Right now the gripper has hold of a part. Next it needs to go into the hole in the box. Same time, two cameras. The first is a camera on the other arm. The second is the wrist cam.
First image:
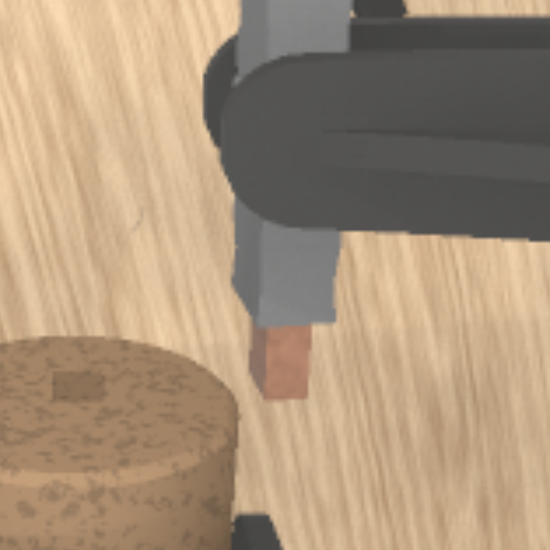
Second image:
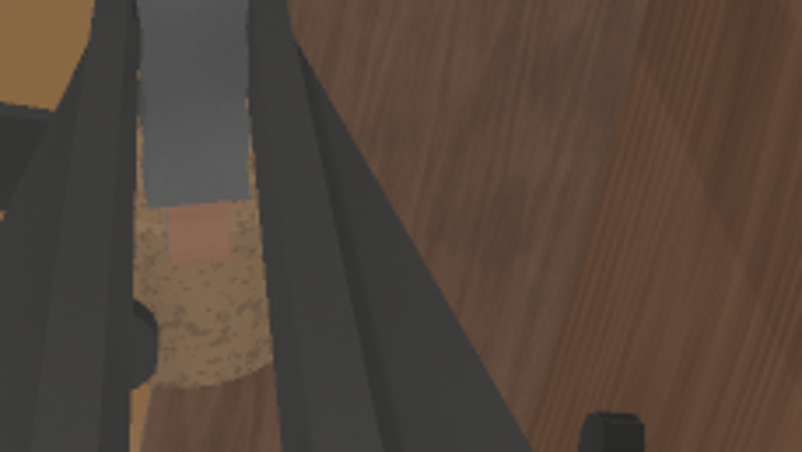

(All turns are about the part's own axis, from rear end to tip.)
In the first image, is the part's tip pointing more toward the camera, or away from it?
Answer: away

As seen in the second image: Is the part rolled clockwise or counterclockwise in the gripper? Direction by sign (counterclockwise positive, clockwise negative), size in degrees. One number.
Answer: 6
